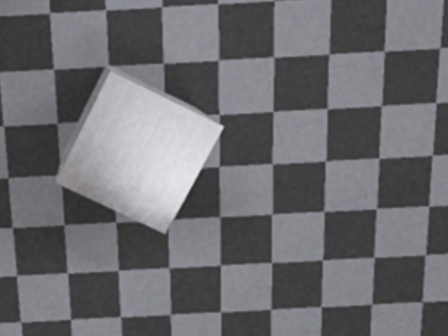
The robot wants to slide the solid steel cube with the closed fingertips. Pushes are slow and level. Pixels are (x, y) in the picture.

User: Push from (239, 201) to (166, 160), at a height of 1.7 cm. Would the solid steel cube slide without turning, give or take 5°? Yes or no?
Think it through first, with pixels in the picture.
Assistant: In the picture, it goes mostly left.
The center of mass is at (133, 140).
The push's line passes through the center of mass.
Pushing left, through the center of mass, slides it with almost no turn.
Answer: Yes
